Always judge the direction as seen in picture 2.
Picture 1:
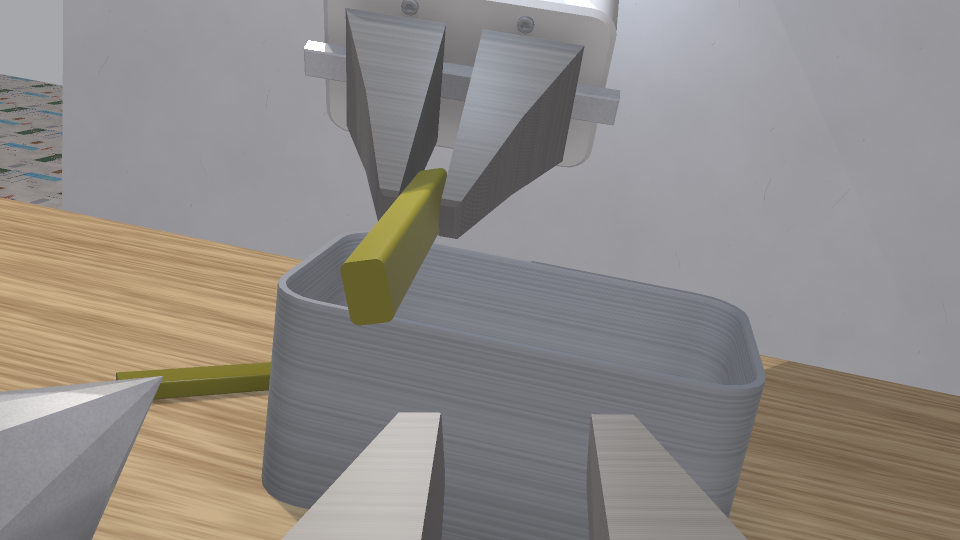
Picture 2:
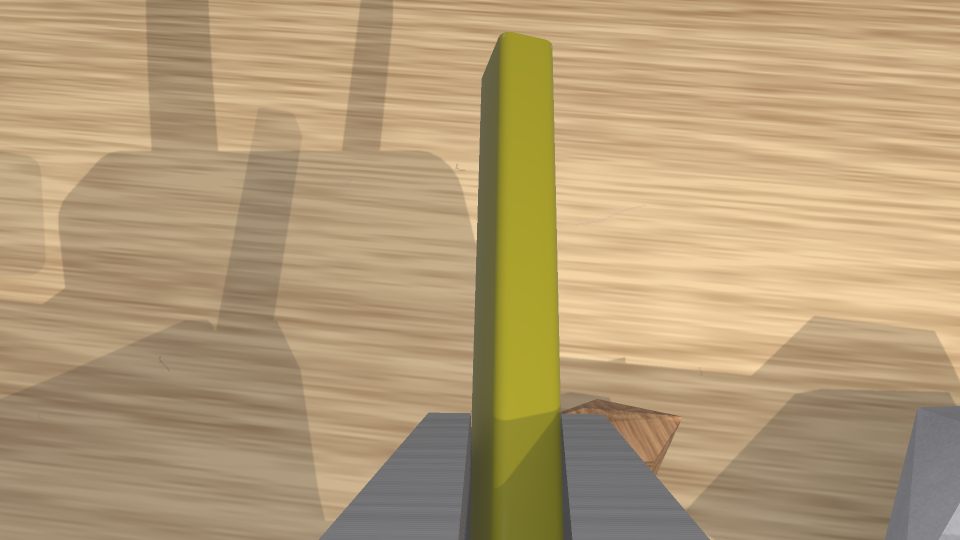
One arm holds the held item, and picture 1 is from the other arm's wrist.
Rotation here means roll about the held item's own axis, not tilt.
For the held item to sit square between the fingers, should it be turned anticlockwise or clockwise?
Anticlockwise
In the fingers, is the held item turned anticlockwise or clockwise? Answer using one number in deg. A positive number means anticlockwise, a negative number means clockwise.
-17
